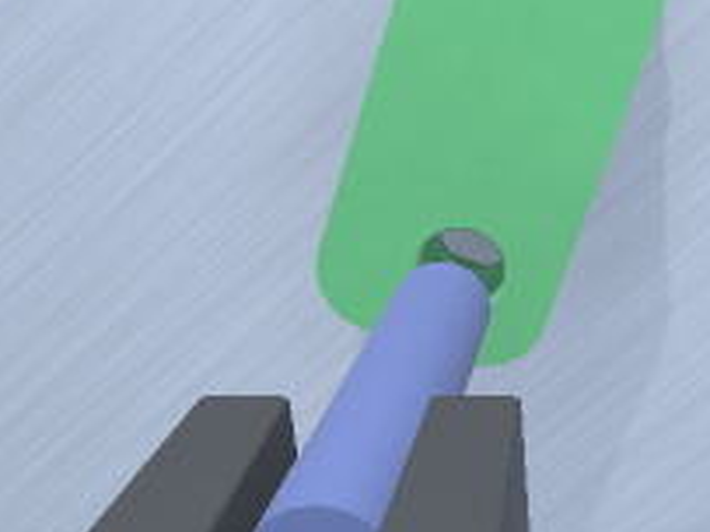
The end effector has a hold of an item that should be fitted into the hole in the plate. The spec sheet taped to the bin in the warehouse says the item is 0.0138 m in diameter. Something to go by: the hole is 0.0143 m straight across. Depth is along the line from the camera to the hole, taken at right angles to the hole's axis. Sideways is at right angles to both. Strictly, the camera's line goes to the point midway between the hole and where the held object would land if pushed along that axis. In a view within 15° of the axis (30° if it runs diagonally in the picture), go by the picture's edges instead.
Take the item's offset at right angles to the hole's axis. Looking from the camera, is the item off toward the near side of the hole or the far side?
Near side
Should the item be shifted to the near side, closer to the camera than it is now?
No
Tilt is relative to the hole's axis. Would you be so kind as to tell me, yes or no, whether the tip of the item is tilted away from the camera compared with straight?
Yes
